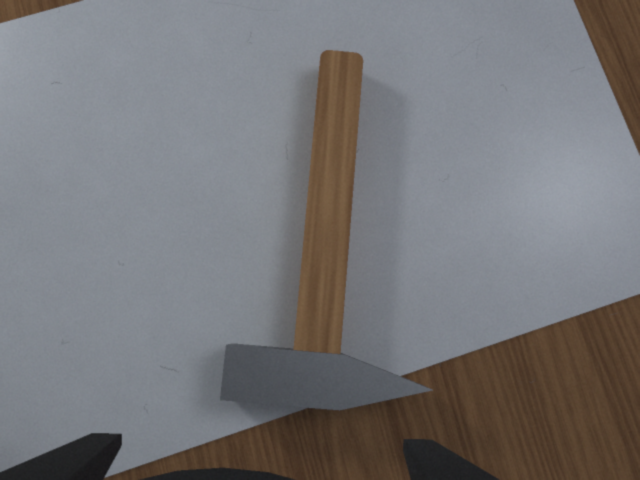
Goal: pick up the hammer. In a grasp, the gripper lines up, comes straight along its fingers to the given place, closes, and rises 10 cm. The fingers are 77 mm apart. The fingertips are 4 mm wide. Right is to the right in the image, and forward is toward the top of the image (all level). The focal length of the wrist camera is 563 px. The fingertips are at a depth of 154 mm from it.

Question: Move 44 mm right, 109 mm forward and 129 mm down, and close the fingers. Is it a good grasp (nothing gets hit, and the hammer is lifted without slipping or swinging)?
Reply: No.

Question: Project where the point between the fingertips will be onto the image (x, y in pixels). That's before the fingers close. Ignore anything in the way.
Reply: (365, 180)

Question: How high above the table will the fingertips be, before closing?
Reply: 11 mm

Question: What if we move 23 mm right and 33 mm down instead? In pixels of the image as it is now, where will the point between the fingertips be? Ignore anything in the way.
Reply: (338, 421)

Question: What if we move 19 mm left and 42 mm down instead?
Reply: (215, 418)

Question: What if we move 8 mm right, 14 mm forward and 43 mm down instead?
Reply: (294, 375)

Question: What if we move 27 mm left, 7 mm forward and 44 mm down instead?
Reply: (195, 397)

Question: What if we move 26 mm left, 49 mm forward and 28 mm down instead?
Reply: (193, 274)

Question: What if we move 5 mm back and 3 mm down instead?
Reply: (263, 460)

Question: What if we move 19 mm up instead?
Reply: (257, 458)
